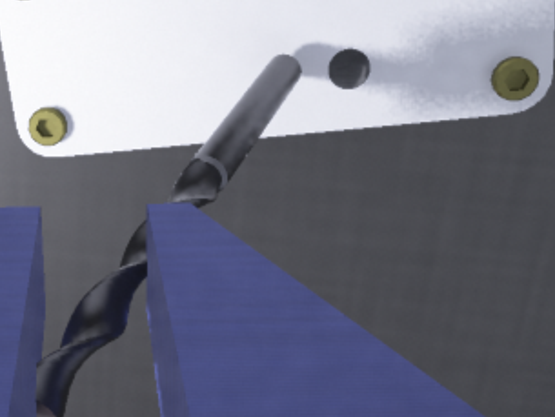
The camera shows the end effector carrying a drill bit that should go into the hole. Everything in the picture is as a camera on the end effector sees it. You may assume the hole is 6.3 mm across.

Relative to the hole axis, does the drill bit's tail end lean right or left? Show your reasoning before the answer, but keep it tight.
Leading end at (285,69)
50 mm back along its center line: (154,245)
If it were straight, that would be at (297,163)
The difference has a component of 138.9 px left
At about 9.82 px/mm, that's 138.9 / 9.82 = 14.1 mm
Its tail end leans asin(14.1 / 50) = 16° that way, so its leading end points right
=> left
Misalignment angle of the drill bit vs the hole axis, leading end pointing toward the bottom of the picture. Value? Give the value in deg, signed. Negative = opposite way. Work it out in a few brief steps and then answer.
Leading end at (285,69)
50 mm back along its center line: (154,245)
If it were straight, that would be at (297,163)
The difference has a component of 99.8 px toward the bottom of the picture
At about 9.21 px/mm, that's 99.8 / 9.21 = 10.8 mm
Its tail end leans asin(10.8 / 50) = 12° that way, so its leading end points toward the top of the picture
=> -12
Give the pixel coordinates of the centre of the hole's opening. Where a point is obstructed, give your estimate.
(349,69)
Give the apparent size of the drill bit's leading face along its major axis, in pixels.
28
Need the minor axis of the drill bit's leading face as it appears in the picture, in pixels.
25
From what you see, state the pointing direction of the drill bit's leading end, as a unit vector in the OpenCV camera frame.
[0.43, -0.52, 0.74]
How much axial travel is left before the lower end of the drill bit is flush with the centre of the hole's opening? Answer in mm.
Can't tell exactly from nearly end-on: probably 0 to 10 mm. A look from the side would settle it.
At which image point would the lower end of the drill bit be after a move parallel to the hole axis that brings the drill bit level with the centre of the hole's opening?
(284,63)
